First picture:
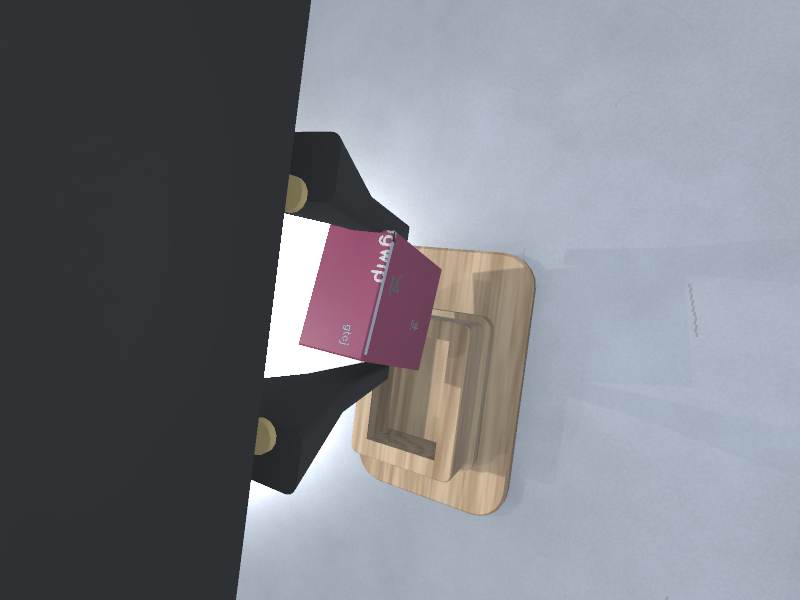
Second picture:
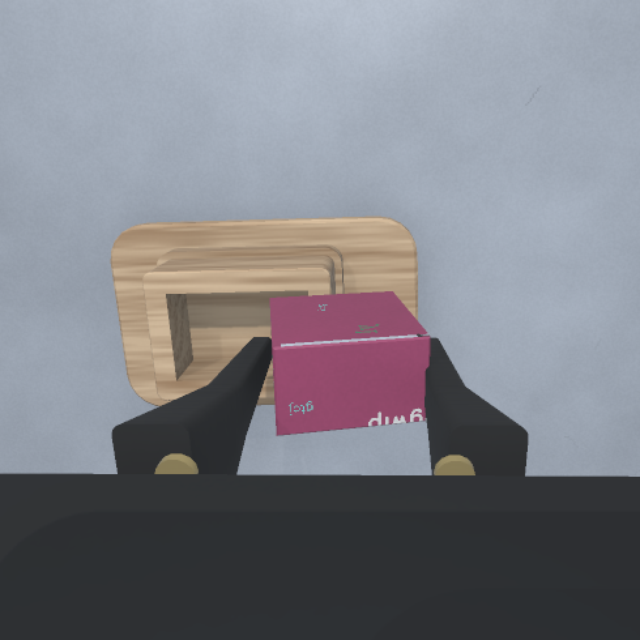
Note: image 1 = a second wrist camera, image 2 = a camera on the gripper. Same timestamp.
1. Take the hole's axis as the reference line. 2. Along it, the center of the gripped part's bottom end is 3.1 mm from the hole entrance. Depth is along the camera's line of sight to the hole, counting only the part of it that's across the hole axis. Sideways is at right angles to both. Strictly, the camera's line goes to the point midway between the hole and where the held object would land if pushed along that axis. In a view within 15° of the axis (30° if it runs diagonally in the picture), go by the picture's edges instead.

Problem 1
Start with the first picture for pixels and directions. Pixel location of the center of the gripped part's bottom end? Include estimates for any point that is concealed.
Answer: [403, 314]
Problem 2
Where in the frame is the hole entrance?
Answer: [405, 392]
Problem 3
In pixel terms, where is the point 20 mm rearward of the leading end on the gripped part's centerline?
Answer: [372, 300]
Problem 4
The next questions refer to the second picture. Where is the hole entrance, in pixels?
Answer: [240, 336]
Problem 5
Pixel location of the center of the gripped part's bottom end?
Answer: [332, 328]
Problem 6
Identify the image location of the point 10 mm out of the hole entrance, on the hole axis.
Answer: [231, 351]
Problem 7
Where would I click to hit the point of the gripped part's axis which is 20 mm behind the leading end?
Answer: [344, 359]
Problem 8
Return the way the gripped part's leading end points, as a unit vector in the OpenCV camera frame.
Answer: [-0.19, -0.24, 0.95]
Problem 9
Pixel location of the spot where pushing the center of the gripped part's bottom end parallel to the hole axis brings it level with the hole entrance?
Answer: [333, 324]
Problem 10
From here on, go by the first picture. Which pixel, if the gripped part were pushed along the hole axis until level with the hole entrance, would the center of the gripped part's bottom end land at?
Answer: [407, 314]
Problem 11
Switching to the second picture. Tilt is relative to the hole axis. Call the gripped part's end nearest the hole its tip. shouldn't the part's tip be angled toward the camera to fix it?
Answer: yes
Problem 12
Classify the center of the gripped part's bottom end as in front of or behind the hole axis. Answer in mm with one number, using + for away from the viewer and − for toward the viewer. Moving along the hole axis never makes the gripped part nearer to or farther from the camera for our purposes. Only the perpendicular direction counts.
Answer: -13
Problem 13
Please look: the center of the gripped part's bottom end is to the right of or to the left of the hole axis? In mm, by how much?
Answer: Right, 21 mm
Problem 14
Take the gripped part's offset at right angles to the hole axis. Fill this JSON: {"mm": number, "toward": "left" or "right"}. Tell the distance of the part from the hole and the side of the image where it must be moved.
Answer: {"mm": 21, "toward": "left"}
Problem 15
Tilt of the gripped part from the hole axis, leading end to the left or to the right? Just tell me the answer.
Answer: Left
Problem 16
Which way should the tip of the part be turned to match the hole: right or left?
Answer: Right
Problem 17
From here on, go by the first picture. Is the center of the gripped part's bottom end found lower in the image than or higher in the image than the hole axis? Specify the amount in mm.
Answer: Higher, 23 mm
